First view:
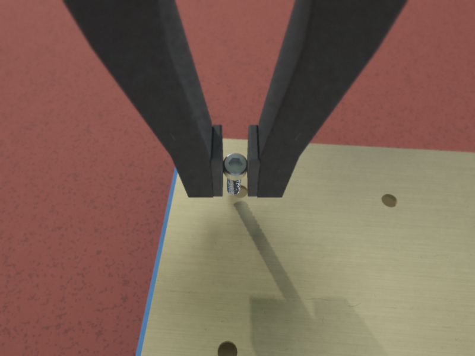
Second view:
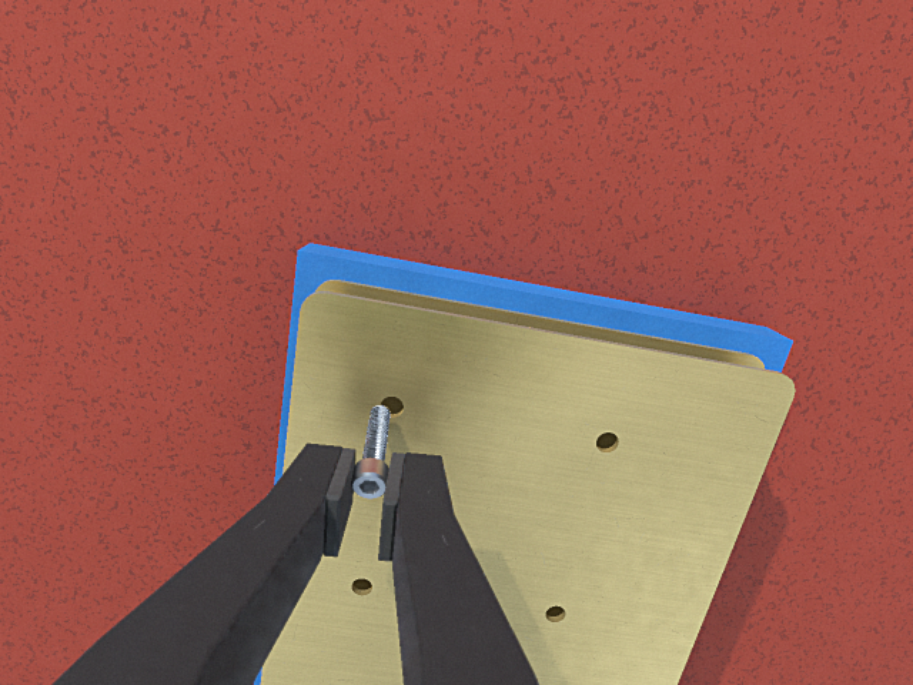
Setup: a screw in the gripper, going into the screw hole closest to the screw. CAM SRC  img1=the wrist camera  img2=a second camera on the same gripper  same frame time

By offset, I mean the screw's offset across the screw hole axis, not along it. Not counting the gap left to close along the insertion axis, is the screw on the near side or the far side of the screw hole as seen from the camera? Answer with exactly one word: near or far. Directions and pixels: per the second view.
far

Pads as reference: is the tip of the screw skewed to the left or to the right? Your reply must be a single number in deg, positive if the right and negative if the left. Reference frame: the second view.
-2

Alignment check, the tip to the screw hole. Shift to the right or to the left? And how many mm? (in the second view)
Right, 2 mm

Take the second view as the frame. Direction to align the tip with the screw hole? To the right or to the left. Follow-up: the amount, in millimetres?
Right, 2 mm

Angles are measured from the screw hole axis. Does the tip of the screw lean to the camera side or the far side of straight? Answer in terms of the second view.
It leans to the camera side, by 14°.

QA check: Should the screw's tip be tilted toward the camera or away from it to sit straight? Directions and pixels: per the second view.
The tip should be tilted 14° away from the camera.
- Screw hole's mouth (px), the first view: (240, 191)
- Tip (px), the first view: (233, 189)
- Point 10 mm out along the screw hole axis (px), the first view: (240, 171)
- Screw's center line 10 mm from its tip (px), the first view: (234, 177)
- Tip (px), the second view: (380, 412)
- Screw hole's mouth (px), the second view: (391, 407)
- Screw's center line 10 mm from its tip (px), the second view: (375, 448)
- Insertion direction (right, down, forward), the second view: [-0.02, -0.31, 0.95]
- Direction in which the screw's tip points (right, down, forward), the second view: [-0.02, -0.53, 0.84]
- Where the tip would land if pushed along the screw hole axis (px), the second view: (381, 408)
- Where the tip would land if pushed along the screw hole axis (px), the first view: (233, 192)
